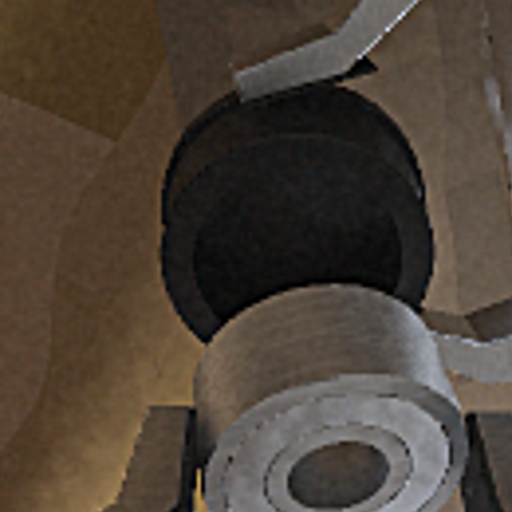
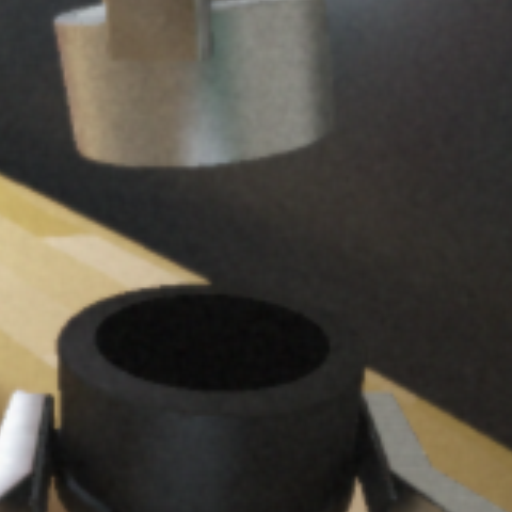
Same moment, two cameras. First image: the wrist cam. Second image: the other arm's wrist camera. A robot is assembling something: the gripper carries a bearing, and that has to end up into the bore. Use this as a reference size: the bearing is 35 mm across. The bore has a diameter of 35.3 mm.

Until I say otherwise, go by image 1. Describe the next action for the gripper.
Tilt the bearing's rear end 7° left and 6° to the near side, pivoting on its leading end. Shift the bearing 1.3 mm left and 1.7 mm to the near side. Then guide it straight in.
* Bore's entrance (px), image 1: (298, 263)
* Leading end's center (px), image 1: (316, 384)
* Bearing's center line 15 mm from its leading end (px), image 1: (335, 463)
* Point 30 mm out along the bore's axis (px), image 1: (305, 370)
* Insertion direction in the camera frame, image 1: [0.09, -0.55, 0.83]
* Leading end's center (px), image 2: (205, 126)
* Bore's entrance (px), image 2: (212, 335)
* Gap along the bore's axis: 31.2 mm
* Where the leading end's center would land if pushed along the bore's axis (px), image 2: (200, 338)
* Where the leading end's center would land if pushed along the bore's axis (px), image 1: (306, 271)
